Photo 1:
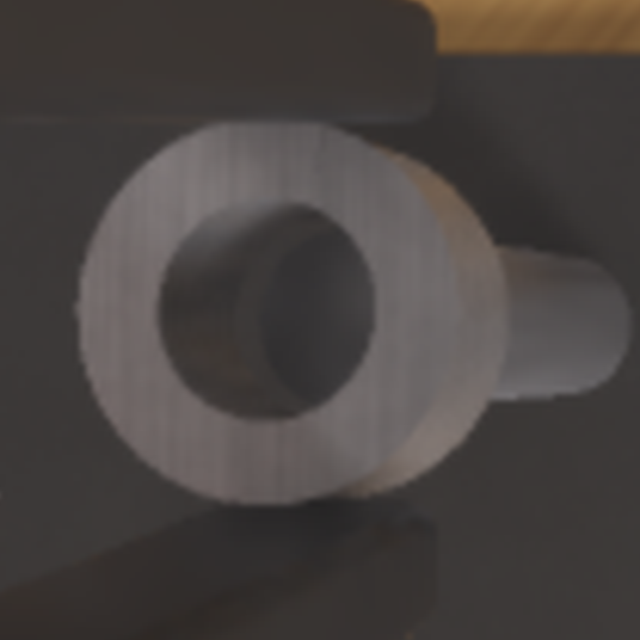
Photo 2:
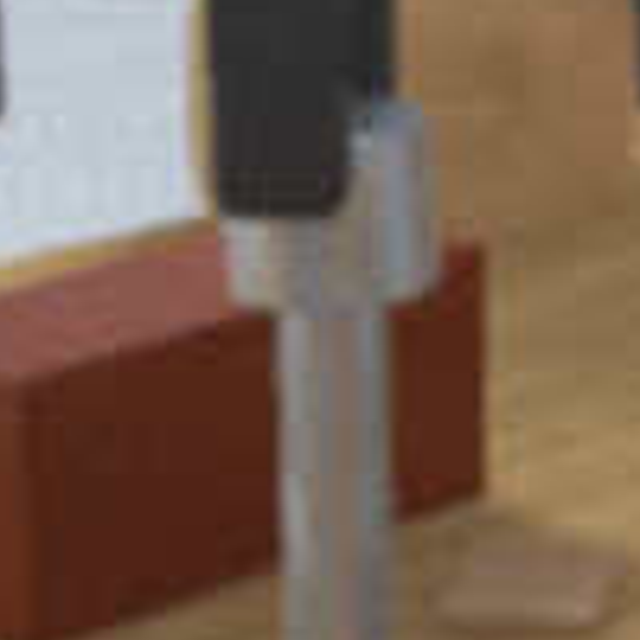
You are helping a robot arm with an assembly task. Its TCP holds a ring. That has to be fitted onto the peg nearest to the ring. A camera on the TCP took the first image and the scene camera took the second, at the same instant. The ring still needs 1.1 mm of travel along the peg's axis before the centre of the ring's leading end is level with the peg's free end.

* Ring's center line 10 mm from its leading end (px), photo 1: (277, 311)
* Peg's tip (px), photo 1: (348, 319)
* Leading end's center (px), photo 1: (335, 319)
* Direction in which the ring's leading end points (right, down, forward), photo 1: [0.12, 0.10, 0.99]
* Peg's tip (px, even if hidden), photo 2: (333, 298)
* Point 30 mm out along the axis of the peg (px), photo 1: (102, 314)
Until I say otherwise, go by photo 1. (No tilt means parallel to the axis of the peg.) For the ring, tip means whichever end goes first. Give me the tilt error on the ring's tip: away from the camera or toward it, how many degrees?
Away from the camera, 3°
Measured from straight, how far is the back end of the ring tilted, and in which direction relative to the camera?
3°, toward the camera
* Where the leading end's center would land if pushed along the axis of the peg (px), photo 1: (342, 319)
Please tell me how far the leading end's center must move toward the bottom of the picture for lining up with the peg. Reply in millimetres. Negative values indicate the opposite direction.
0
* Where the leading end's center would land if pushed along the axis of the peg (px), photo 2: (336, 298)
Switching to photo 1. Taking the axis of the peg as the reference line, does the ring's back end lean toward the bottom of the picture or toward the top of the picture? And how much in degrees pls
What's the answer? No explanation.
Up, 2°
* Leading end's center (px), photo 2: (336, 283)
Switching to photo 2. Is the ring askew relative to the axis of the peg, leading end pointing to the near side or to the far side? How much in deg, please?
Far side, 1°
